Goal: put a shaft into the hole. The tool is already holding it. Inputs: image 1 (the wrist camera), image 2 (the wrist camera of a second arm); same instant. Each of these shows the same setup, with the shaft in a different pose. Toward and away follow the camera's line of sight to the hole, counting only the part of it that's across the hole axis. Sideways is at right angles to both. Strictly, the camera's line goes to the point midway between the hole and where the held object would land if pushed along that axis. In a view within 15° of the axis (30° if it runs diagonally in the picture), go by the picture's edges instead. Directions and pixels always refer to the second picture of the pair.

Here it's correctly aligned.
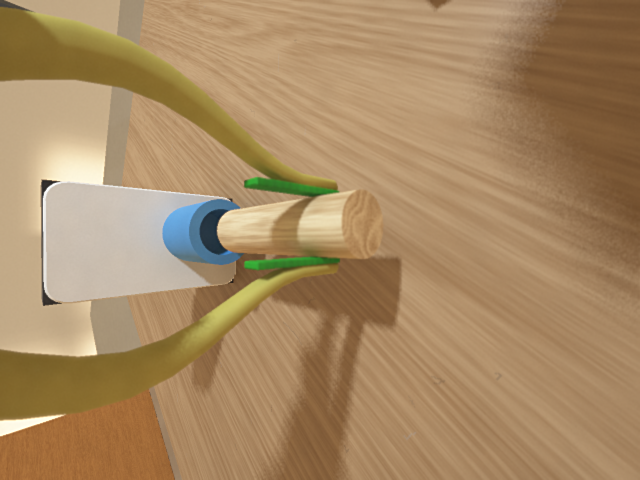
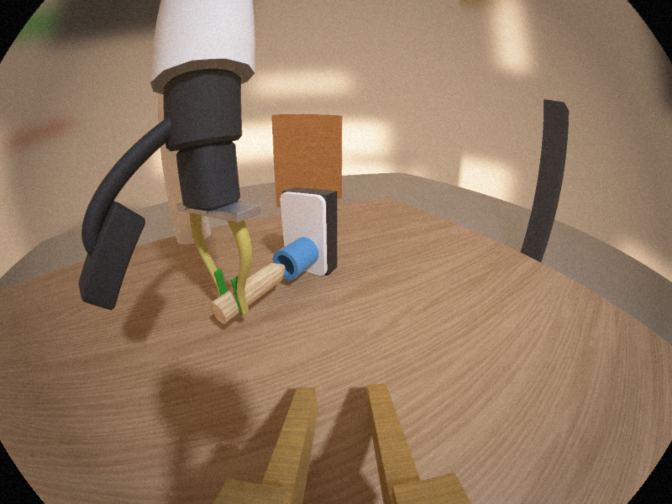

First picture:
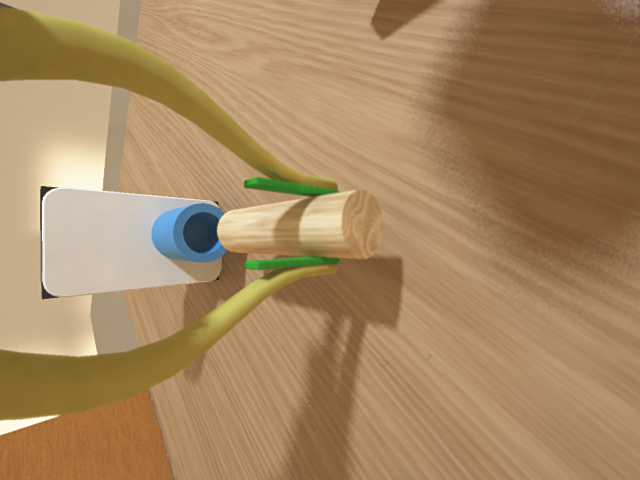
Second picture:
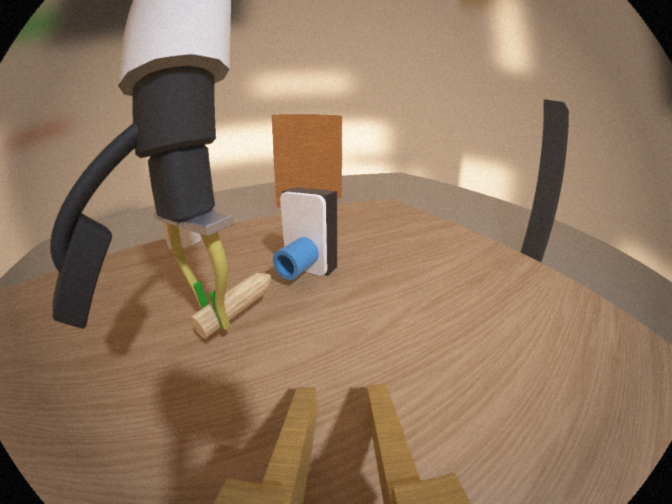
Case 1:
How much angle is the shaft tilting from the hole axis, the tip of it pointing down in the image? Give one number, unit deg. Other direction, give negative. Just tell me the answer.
0
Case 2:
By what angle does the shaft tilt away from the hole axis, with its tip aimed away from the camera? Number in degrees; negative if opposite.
0
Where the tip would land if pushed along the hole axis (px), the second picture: (284, 265)
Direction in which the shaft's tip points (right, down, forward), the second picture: [0.47, -0.39, 0.79]

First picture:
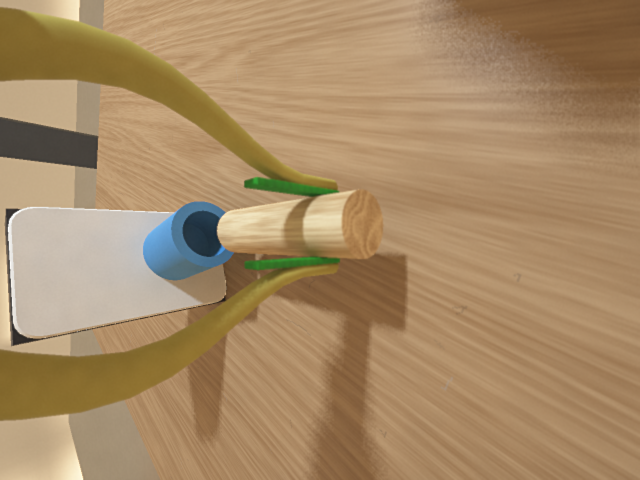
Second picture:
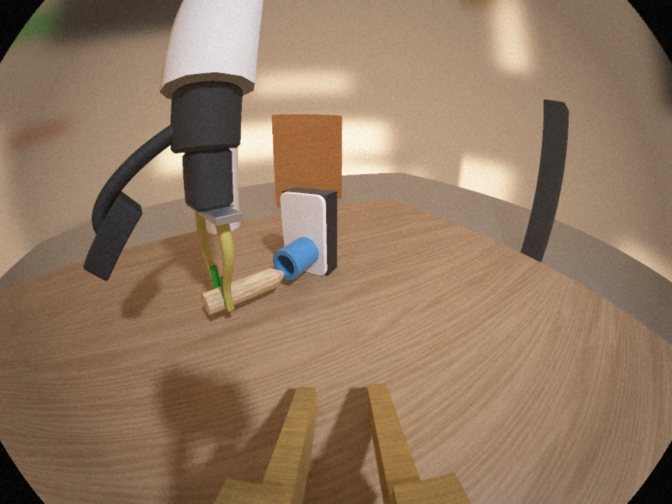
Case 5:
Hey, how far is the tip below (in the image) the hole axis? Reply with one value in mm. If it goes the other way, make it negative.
+6.1
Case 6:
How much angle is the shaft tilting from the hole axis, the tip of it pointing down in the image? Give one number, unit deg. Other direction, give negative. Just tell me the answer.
+12
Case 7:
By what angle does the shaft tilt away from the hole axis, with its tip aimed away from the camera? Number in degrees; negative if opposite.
-9
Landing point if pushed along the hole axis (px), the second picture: (285, 271)
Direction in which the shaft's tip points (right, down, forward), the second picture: [0.67, -0.27, 0.69]

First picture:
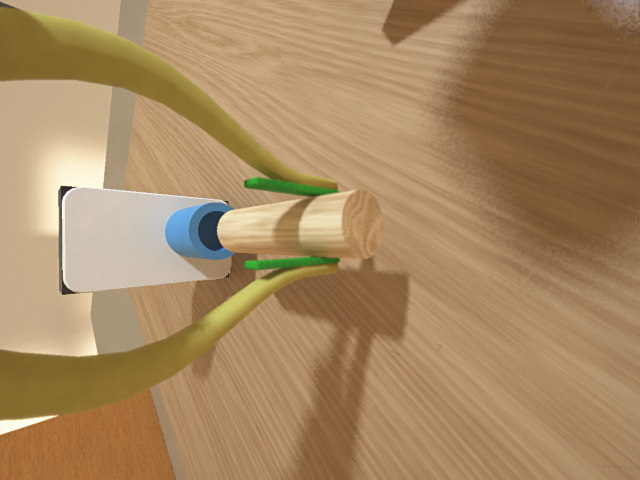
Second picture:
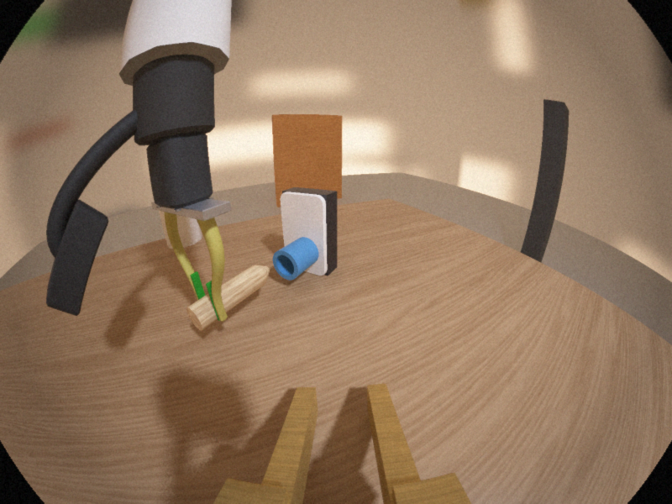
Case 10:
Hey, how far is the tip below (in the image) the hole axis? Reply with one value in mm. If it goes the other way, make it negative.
-7.4
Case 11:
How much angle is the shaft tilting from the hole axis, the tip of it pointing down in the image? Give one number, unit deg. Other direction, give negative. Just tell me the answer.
0
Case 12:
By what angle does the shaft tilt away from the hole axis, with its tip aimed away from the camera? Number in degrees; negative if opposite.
0
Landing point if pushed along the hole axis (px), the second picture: (283, 258)
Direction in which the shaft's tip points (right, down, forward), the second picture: [0.47, -0.39, 0.79]

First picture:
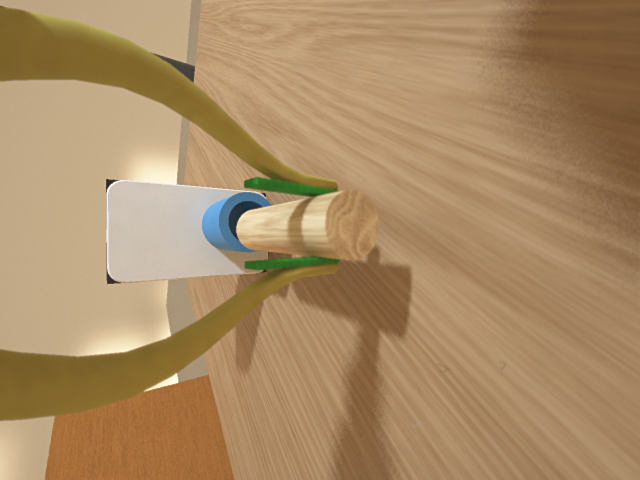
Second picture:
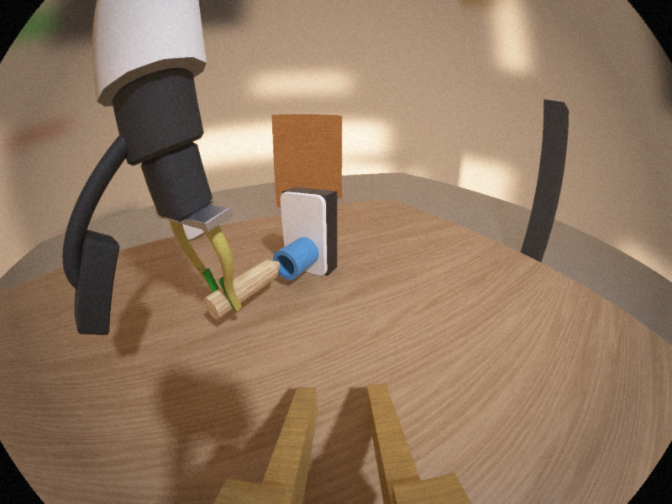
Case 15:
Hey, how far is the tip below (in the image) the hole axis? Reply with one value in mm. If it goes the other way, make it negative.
-5.7
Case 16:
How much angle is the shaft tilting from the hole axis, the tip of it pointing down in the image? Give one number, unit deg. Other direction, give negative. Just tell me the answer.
+1
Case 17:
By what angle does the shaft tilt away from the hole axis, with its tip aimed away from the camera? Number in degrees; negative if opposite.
-1
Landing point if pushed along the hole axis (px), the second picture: (281, 262)
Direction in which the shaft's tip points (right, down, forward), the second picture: [0.48, -0.39, 0.78]
